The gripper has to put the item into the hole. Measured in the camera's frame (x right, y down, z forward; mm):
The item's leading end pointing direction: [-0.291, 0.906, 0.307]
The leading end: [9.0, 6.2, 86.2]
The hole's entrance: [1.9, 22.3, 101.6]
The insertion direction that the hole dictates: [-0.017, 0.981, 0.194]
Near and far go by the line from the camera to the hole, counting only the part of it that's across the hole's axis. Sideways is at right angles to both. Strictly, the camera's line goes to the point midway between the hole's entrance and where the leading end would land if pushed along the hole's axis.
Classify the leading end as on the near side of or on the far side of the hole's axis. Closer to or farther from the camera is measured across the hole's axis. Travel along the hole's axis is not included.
Near side
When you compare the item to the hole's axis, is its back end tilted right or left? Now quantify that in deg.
Right, 16°
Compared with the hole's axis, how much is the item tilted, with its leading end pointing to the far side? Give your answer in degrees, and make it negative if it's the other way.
6
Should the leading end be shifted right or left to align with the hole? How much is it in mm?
Left, 7.6 mm
